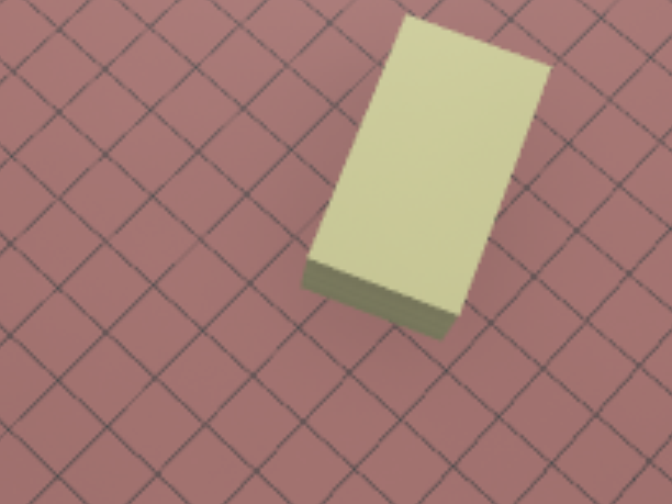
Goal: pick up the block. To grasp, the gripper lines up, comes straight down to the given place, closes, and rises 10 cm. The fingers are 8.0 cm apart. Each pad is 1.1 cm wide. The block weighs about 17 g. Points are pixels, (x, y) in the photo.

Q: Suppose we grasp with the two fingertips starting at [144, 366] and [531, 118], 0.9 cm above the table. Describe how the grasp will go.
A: A finger hits the block on the way in.
